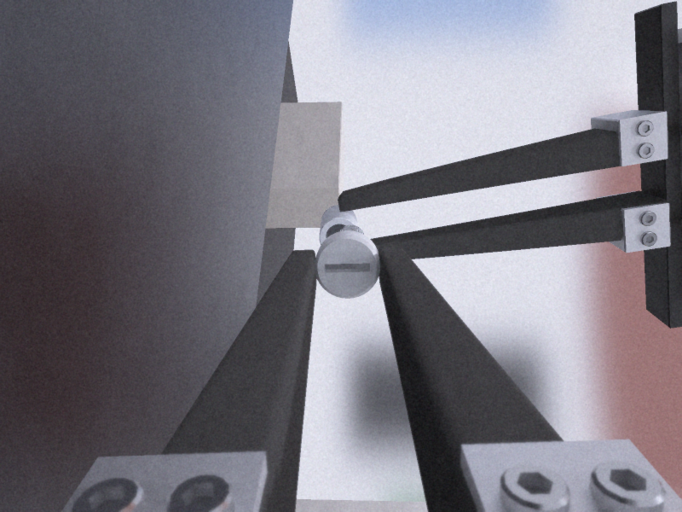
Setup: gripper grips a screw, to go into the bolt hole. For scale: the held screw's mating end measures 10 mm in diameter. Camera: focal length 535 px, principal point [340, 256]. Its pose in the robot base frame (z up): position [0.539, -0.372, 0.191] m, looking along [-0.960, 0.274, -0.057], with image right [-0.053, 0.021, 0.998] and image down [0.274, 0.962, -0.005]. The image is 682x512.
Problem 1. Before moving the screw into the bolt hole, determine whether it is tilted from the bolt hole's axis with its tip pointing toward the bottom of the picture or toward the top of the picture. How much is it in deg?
down, 2°
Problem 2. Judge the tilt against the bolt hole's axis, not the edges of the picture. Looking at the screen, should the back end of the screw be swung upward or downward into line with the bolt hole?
downward
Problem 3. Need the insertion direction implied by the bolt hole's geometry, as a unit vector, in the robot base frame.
[-1.00, 0.00, -0.06]
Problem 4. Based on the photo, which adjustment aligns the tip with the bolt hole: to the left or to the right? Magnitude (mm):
left, 4.2 mm
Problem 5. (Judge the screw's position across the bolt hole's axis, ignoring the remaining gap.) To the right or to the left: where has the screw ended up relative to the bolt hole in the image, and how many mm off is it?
To the right, 4.2 mm
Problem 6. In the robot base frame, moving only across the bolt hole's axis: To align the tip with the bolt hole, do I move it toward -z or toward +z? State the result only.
-z
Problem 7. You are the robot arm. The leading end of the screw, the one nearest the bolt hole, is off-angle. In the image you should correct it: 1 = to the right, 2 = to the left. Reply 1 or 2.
2
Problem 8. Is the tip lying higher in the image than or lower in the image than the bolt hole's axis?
higher
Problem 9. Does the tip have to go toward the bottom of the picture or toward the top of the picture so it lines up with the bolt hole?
down
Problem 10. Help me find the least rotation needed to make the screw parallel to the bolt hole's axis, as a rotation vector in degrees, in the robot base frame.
[0, -3, 2]
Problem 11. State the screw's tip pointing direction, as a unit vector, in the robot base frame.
[-1.00, 0.04, -0.01]
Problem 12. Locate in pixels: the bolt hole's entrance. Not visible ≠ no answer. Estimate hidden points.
[339, 237]
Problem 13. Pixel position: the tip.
[351, 237]
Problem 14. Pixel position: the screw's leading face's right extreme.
[364, 237]
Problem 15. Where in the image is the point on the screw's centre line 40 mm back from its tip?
[347, 265]
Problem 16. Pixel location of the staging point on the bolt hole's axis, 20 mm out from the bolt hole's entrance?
[339, 251]
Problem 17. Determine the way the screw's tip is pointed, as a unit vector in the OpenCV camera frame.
[0.05, -0.24, 0.97]
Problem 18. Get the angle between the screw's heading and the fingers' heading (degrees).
4°
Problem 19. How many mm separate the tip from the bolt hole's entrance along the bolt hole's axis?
Hard to tell from nearly end-on: roughly 10 to 32 mm. A side view would help.
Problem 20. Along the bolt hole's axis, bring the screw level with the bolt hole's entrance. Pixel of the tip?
[350, 227]
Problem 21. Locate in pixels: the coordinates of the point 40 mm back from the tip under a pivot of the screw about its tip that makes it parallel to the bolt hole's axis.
[354, 270]
